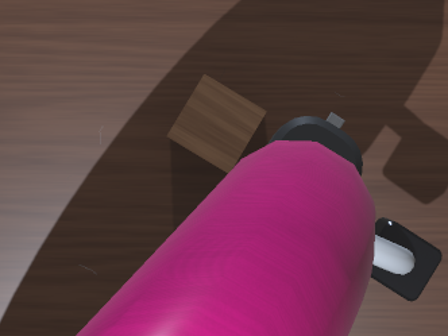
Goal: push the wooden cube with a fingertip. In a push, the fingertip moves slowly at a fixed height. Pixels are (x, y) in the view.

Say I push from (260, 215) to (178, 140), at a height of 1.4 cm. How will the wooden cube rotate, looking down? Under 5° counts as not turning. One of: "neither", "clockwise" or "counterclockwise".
clockwise
